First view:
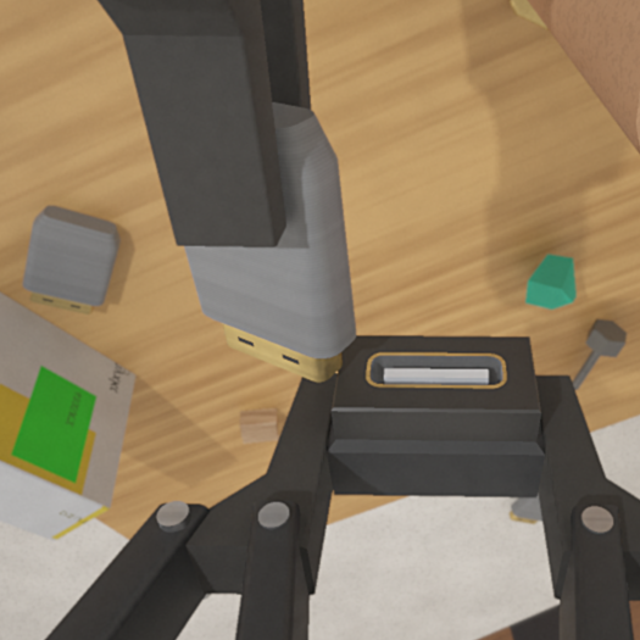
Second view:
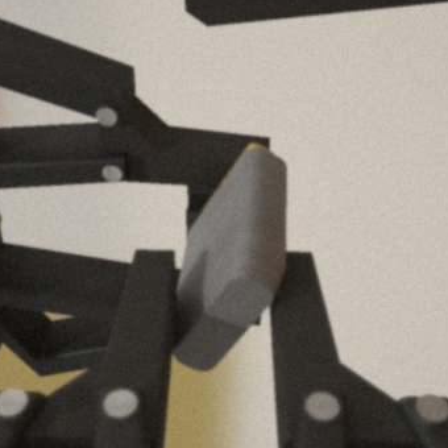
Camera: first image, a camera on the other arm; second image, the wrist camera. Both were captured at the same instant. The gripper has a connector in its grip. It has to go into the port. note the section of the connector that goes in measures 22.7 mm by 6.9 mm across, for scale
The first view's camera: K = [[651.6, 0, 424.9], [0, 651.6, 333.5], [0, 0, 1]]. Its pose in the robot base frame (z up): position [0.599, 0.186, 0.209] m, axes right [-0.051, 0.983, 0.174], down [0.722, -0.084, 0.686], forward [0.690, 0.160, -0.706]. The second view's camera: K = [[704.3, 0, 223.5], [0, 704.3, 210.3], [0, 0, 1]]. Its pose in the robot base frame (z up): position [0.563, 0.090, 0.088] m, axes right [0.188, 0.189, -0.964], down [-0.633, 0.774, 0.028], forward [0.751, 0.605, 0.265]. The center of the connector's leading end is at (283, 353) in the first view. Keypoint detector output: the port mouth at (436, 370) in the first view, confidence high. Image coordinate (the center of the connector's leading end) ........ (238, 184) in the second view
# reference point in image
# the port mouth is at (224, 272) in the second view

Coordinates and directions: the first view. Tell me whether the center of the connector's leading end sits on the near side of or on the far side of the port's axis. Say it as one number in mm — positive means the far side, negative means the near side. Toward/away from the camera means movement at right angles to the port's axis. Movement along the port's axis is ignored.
7
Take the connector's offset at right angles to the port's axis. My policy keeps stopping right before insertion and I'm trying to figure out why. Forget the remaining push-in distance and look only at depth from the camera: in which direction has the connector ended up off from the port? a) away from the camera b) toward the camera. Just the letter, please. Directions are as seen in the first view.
a
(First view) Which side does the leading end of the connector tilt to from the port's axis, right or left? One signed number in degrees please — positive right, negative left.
0
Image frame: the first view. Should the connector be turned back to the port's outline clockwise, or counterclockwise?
counterclockwise
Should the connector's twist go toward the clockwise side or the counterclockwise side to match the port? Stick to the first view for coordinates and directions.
counterclockwise
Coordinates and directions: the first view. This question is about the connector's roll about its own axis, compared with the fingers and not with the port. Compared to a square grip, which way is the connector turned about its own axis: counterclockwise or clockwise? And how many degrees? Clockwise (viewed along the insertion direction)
29° clockwise
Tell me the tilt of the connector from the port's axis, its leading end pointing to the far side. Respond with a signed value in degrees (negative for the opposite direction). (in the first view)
-5
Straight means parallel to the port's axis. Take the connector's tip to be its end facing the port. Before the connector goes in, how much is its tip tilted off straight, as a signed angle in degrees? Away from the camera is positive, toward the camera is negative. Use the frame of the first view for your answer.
-5°
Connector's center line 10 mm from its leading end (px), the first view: (274, 307)
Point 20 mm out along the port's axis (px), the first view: (437, 278)
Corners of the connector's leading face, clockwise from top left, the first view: (223, 345), (249, 325), (347, 362), (323, 385)
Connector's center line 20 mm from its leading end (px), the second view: (231, 241)
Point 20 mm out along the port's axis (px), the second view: (210, 332)
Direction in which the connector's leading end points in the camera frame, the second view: [0.08, -0.58, 0.81]
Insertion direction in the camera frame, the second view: [0.16, -0.59, 0.79]
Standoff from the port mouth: 1 mm
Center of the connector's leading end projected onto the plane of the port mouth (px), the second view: (238, 182)
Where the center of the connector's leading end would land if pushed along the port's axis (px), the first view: (284, 357)
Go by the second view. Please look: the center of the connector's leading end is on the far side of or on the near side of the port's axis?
Near side
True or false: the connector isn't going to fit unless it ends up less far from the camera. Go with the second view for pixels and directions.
False
